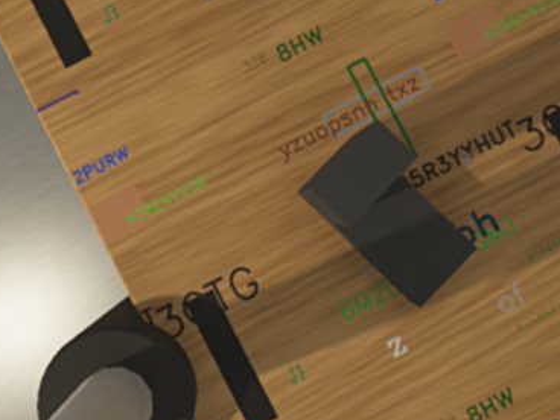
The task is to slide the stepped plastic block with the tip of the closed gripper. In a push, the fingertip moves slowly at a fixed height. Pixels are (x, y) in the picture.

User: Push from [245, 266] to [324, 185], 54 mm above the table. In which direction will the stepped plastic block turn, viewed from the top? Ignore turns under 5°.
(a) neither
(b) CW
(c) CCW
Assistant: b
